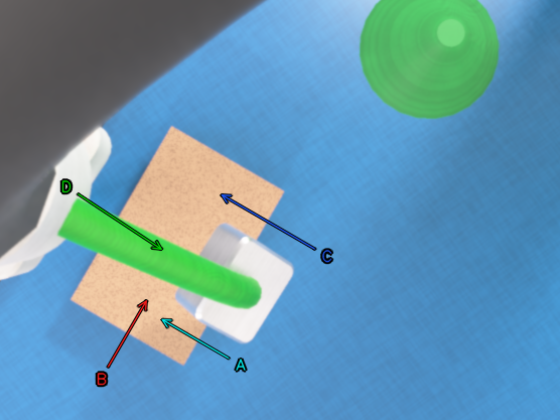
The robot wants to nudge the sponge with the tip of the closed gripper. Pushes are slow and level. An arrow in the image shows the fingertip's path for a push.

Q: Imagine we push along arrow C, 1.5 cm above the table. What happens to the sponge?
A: It slides, and turns counterclockwise by about 20° (seen from above).
